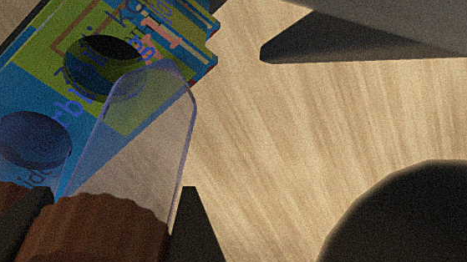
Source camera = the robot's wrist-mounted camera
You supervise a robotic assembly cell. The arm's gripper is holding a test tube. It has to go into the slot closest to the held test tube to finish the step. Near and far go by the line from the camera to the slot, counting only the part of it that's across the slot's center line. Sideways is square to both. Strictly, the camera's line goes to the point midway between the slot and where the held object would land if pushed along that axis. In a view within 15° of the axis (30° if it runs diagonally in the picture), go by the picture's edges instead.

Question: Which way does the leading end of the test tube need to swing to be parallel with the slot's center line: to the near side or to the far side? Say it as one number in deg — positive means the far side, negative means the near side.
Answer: -1.0
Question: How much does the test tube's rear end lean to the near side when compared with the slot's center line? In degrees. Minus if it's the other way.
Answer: 1.0
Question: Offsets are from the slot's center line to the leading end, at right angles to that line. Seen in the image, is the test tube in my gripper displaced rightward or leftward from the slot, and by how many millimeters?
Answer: Rightward, 15.7 mm
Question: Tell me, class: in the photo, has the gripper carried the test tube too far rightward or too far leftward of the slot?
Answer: It has carried it too far rightward.
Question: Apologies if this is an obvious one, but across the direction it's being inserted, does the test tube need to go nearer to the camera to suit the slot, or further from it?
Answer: further
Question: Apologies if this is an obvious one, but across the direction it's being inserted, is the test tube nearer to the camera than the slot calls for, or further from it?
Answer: nearer
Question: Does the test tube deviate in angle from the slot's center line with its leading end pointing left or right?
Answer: right
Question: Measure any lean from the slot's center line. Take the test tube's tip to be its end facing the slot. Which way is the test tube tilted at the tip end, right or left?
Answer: Right
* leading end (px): [166, 66]
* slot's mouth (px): [105, 70]
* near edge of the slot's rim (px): [112, 36]
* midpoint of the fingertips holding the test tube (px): [118, 191]
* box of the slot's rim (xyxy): [62, 34, 147, 103]
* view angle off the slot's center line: 34.8 degrees
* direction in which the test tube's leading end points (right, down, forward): [0.00, -0.58, 0.82]
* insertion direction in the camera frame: [-0.07, -0.61, 0.79]
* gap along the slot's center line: 2.2 mm
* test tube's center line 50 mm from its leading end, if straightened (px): [143, 191]
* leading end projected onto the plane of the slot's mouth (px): [167, 62]
